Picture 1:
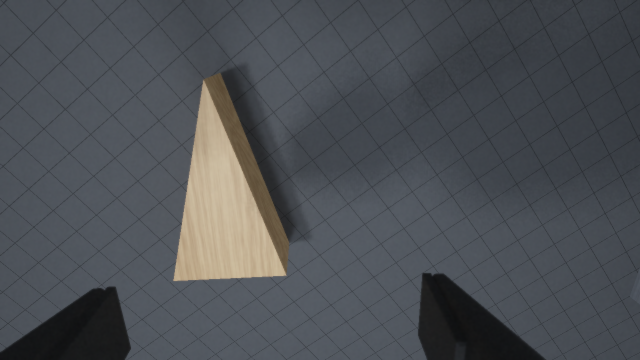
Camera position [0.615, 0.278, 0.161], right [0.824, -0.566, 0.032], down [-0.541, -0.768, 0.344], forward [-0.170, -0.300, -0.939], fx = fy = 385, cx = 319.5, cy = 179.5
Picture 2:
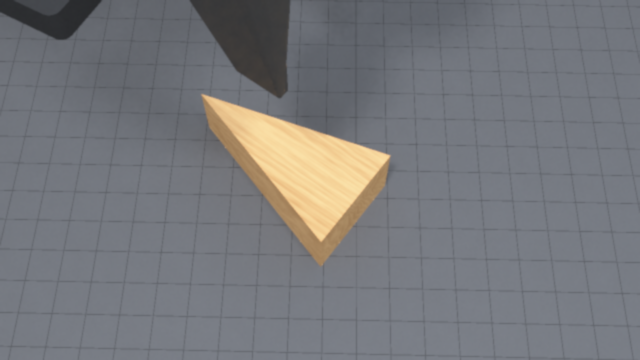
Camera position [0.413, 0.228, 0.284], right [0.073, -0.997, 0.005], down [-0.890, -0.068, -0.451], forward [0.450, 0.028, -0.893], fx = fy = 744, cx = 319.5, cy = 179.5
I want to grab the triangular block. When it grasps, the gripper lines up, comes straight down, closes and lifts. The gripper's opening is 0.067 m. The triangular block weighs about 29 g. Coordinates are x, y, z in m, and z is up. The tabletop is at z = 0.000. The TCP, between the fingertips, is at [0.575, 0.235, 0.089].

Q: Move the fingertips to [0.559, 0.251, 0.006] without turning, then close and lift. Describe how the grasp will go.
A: It's held firmly, and lifts cleanly.

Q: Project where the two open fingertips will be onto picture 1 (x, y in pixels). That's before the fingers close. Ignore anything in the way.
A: [154, 177] and [313, 171]

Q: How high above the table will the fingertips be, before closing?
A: 0.006 m
